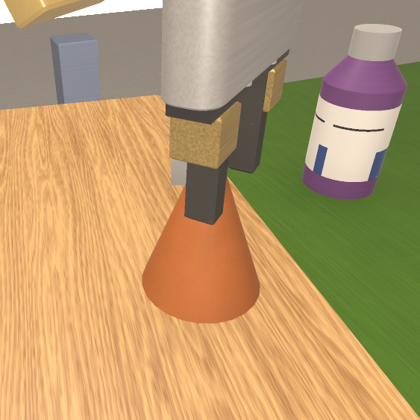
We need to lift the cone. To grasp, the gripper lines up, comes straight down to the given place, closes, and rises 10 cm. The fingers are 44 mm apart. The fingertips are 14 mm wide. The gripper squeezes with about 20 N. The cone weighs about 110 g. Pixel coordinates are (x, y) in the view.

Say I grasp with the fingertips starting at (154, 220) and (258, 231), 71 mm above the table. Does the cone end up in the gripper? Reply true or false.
false
